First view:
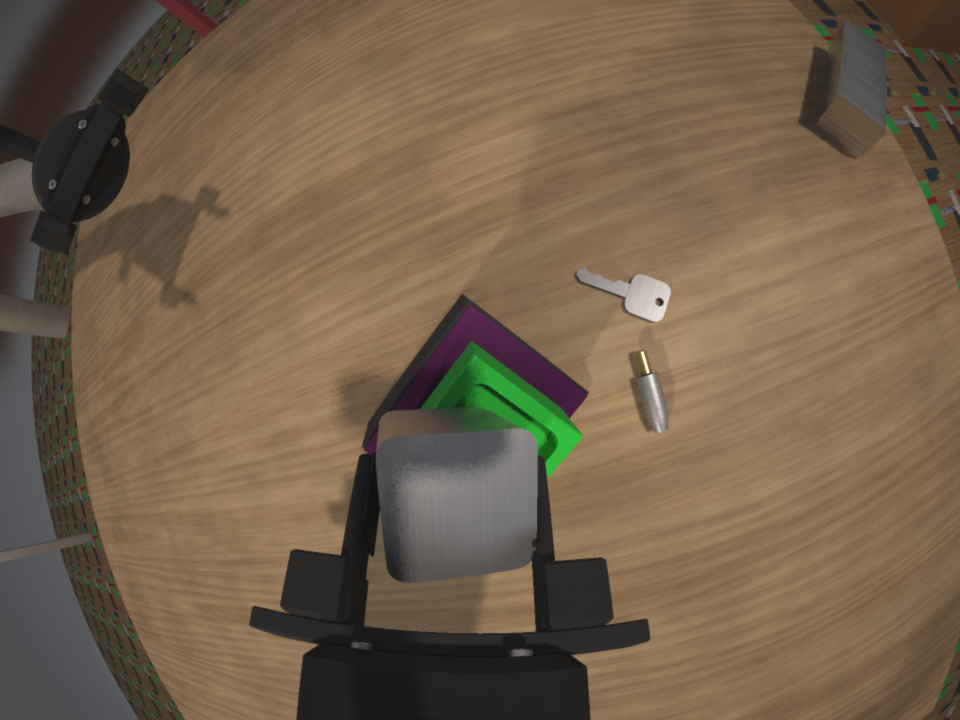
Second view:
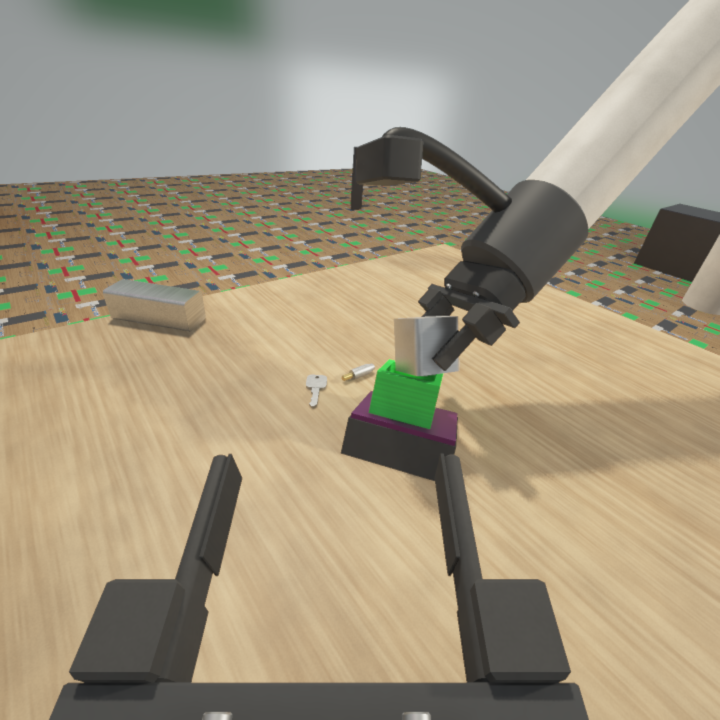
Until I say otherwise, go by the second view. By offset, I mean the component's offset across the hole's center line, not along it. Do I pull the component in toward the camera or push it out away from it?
Push it out away from the camera, 13.0 mm.
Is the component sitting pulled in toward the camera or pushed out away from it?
Pulled in toward the camera, 13.0 mm.
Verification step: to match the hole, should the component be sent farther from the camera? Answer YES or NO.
YES
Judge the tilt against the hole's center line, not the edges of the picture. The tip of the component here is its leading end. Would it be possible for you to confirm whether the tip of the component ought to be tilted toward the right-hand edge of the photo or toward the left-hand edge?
It ought to be tilted toward the left-hand edge.
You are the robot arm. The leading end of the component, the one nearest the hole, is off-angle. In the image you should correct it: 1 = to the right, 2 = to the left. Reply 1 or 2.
2
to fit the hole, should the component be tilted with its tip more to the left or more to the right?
left
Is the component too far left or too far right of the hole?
right
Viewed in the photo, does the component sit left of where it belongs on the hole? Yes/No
No
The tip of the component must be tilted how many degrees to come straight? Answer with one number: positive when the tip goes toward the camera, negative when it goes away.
-4.0°
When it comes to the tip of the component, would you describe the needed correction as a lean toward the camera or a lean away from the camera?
Away
